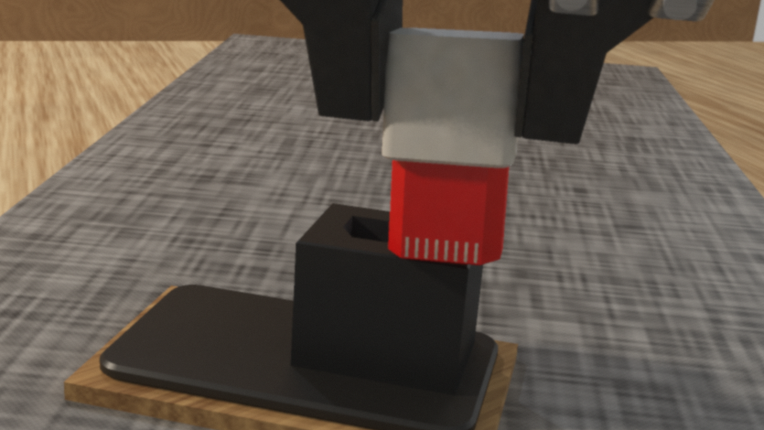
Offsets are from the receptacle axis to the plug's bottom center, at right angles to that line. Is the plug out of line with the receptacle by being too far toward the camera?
Yes

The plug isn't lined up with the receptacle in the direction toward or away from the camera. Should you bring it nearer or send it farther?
Farther

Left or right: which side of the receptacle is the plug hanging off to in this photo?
right

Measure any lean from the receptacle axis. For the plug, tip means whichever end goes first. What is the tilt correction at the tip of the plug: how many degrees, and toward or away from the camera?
5° away from the camera

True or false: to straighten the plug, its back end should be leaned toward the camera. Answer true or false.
true

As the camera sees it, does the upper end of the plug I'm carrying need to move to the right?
Yes

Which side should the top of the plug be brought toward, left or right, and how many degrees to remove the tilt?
Right, 2°

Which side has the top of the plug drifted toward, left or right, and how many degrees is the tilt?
Left, 2°
